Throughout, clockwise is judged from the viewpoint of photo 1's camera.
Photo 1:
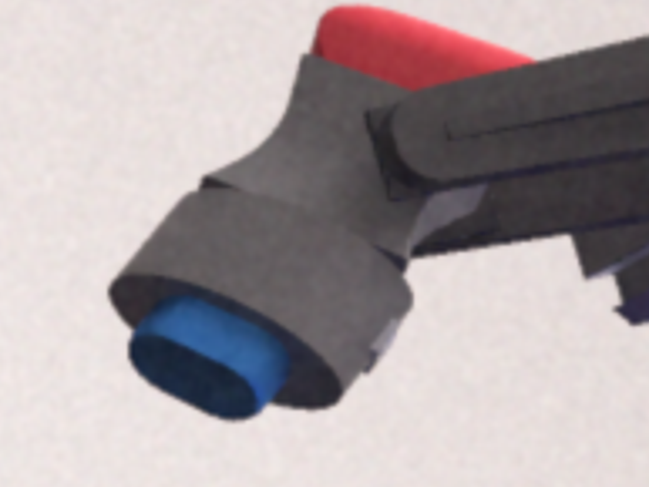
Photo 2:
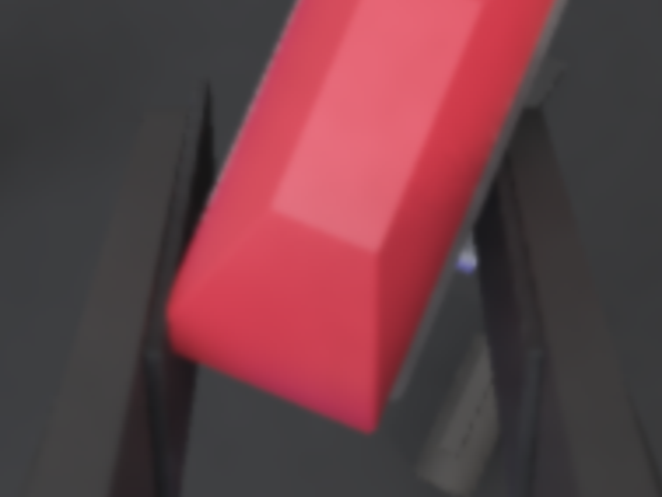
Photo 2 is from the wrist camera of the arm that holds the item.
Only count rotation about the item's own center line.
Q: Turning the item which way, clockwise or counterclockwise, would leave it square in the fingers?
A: clockwise

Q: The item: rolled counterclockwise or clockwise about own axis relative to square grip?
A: counterclockwise
